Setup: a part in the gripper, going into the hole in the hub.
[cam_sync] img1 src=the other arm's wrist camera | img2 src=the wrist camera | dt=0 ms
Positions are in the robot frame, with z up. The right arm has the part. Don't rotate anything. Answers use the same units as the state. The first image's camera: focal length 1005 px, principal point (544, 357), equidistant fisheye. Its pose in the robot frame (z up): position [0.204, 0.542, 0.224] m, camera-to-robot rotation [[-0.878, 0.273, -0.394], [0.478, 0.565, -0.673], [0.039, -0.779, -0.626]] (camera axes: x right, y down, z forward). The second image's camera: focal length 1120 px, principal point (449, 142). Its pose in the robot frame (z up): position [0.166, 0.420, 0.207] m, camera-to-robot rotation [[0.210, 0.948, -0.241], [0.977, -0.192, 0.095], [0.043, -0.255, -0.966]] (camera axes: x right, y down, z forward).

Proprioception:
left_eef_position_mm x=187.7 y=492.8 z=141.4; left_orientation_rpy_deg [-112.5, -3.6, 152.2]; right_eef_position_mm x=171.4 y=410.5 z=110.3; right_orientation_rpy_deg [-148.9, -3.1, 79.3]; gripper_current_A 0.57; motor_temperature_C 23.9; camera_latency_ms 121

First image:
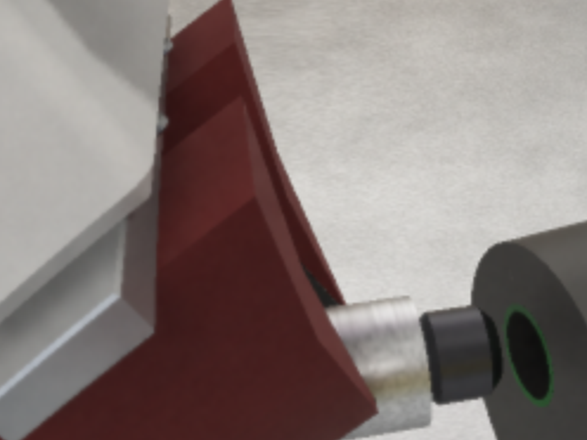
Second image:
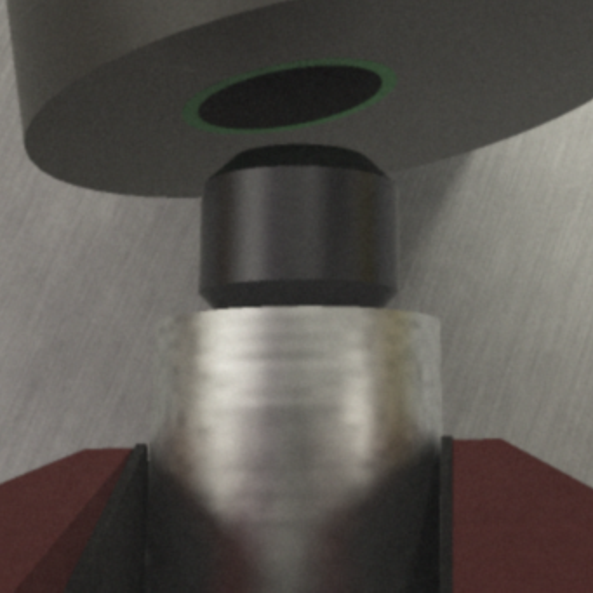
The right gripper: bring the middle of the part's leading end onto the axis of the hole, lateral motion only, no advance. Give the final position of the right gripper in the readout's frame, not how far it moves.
x=171.4 y=410.5 z=106.3
